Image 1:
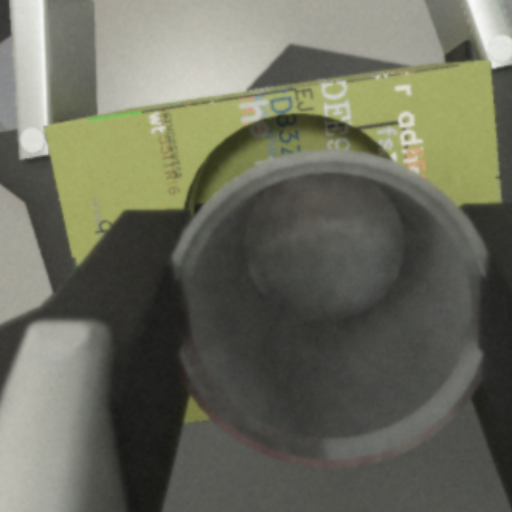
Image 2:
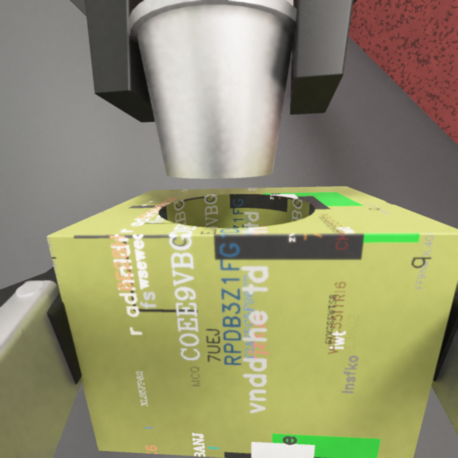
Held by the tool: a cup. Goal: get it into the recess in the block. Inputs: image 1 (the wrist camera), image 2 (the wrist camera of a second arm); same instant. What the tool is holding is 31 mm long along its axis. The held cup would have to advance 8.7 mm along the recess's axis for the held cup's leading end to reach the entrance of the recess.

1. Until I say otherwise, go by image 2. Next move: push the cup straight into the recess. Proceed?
Yes. It's lined up and straight, so slide it straight in.
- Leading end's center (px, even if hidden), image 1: [323, 244]
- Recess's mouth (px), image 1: [298, 230]
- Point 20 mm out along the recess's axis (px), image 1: [297, 265]
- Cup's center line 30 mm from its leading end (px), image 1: [328, 316]
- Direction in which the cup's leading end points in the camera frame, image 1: [0.05, -0.20, 0.98]
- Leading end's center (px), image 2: [219, 173]
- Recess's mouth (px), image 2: [236, 206]
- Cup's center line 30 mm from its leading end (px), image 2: [216, 36]
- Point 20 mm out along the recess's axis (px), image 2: [234, 125]
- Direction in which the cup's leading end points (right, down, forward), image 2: [0.02, 0.96, 0.29]
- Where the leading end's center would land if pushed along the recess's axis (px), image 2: [221, 206]
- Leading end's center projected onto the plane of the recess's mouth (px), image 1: [321, 230]
